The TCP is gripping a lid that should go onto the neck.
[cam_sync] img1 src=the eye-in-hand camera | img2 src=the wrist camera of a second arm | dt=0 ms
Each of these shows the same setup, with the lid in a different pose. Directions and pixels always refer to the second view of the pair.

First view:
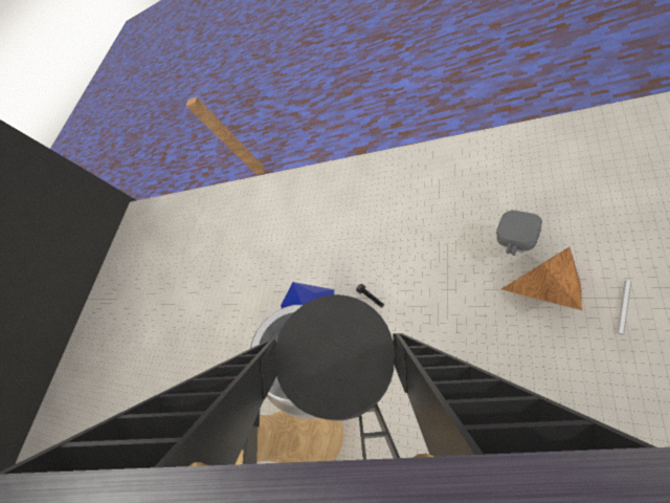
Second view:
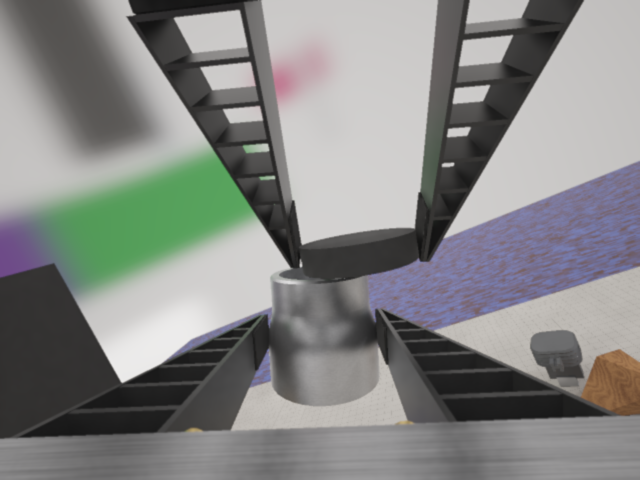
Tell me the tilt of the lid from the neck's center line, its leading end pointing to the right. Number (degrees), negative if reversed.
+6
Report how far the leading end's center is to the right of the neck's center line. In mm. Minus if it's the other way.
+19.4
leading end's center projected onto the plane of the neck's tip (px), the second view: [360, 271]

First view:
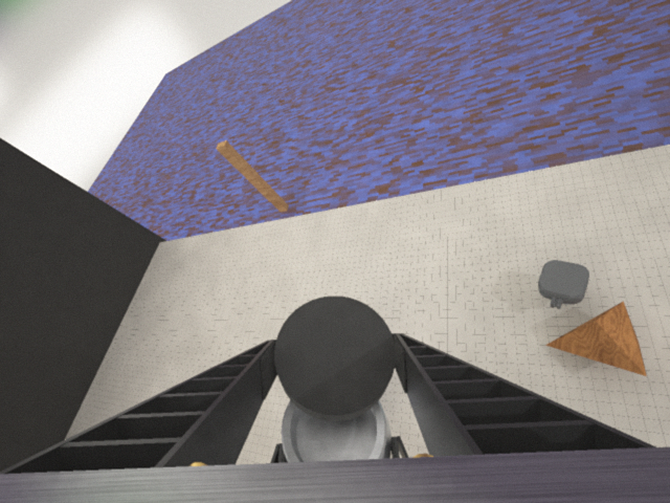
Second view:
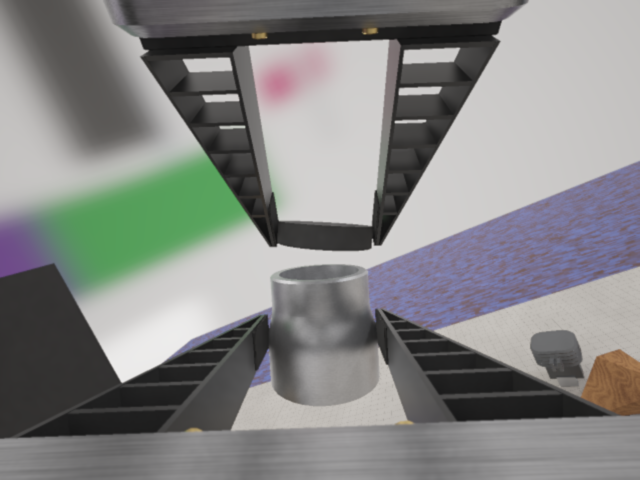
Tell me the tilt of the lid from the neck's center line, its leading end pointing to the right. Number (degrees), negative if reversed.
-7
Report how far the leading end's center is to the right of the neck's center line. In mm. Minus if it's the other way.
+3.7
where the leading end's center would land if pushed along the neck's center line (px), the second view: [325, 263]

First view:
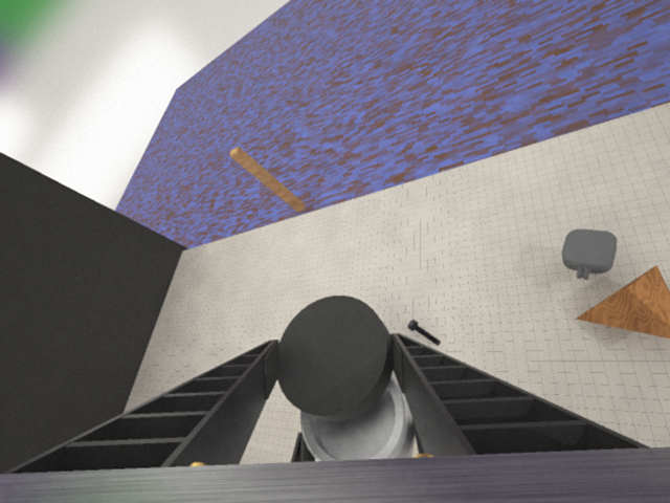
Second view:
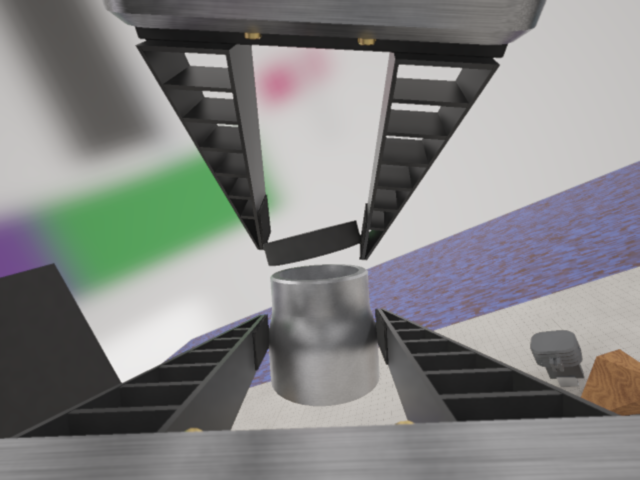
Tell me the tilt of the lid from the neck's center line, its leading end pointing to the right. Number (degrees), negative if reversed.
+11
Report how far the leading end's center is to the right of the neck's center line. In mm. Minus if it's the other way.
-1.2
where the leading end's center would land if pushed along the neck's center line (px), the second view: [315, 264]

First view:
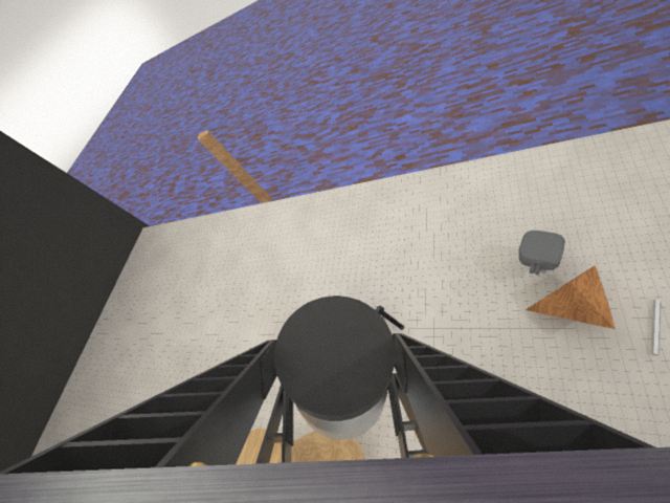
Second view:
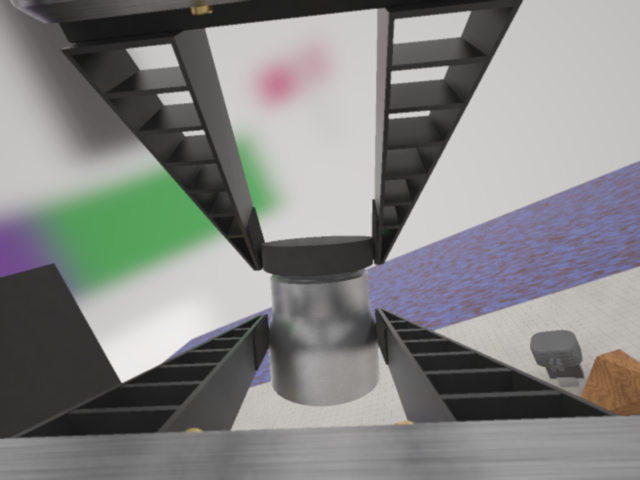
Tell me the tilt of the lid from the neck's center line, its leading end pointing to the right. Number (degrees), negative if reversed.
0
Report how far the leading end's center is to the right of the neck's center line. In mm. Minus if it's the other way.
0.0
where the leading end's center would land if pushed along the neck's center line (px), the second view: [318, 271]

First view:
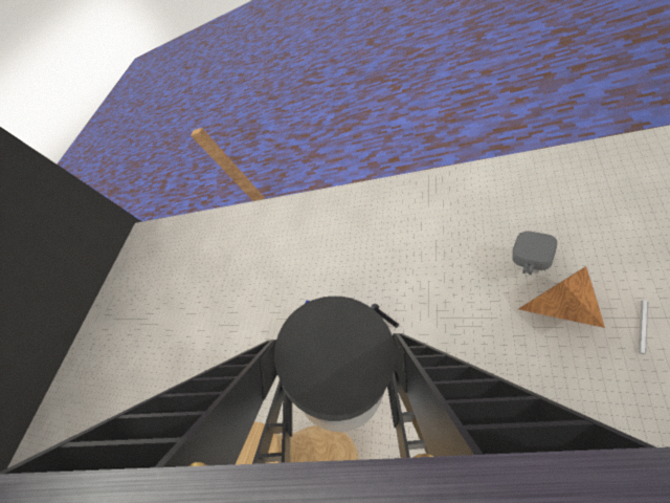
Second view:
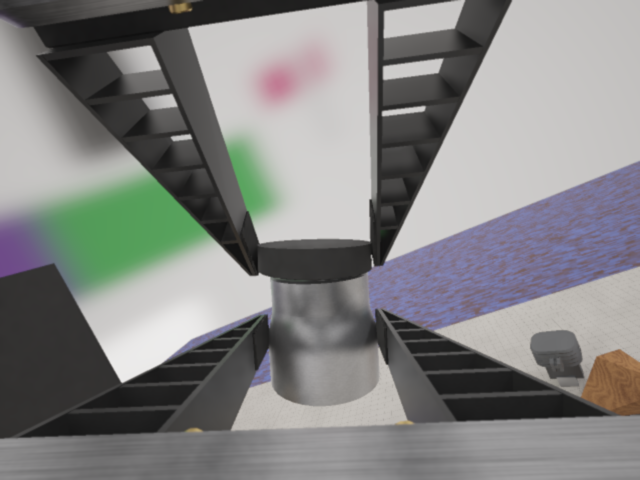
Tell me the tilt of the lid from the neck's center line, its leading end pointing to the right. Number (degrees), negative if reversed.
-2
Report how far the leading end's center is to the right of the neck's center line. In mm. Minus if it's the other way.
-1.6
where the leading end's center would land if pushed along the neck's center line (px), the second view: [315, 273]
